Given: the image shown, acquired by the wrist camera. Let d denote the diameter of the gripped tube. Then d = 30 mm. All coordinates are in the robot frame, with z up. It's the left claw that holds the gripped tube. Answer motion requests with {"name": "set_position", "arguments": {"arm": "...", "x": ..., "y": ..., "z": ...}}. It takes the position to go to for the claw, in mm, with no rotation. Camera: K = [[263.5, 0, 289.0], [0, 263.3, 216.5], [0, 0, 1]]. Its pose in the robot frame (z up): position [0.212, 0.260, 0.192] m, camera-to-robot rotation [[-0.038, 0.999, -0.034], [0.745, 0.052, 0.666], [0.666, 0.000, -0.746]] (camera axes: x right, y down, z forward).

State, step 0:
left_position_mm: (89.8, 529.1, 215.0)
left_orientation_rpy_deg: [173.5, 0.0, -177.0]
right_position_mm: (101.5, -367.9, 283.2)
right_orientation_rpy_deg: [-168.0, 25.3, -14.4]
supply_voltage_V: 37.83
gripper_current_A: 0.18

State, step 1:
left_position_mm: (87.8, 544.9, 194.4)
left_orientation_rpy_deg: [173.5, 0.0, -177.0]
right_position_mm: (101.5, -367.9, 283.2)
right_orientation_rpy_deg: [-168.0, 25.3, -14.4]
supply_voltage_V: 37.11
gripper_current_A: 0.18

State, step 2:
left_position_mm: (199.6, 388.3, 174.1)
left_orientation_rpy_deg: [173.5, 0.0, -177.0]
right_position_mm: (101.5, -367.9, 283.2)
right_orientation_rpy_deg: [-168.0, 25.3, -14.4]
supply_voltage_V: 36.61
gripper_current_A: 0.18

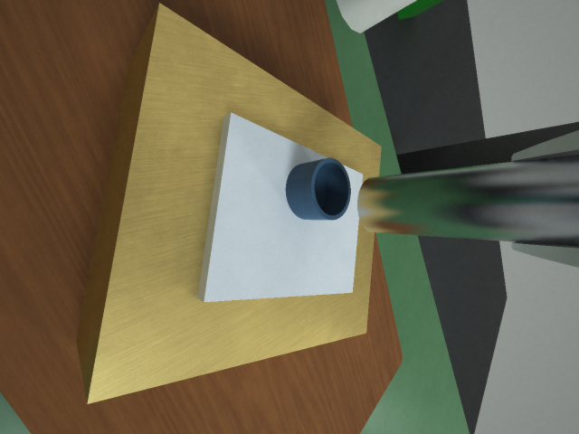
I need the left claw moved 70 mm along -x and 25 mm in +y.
{"name": "set_position", "arguments": {"arm": "left", "x": 129.6, "y": 413.3, "z": 174.1}}
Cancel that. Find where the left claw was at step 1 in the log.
(87.8, 544.9, 194.4)
